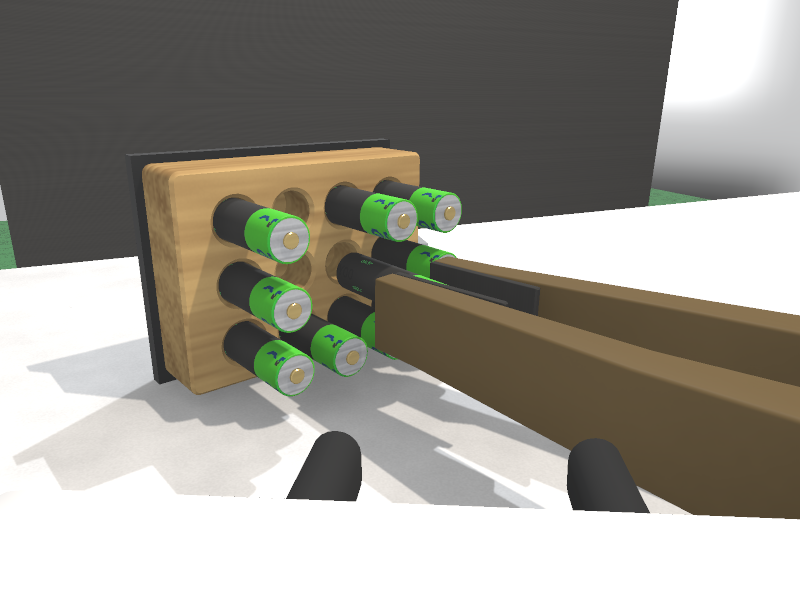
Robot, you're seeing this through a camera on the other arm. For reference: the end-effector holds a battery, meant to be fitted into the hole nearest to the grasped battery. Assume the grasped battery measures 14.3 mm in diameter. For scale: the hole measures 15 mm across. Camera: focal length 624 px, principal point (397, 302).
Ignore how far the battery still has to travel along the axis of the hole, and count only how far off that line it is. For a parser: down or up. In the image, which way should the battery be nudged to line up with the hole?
up
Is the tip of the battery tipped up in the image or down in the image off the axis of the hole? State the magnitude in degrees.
Up, 1°
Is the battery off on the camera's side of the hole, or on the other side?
the other side
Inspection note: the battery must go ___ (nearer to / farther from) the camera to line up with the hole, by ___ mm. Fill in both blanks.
Nearer to, 1.0 mm
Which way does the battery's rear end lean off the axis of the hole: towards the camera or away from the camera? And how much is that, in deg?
Towards, 1°
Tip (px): (351, 270)
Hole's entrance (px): (344, 262)
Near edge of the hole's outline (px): (329, 256)
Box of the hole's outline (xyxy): [328, 242, 360, 281]
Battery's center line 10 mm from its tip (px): (367, 277)
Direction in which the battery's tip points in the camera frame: [-0.63, -0.27, 0.73]
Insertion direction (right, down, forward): [-0.65, -0.26, 0.71]
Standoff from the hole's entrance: 4.5 mm
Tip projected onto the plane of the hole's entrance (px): (344, 268)
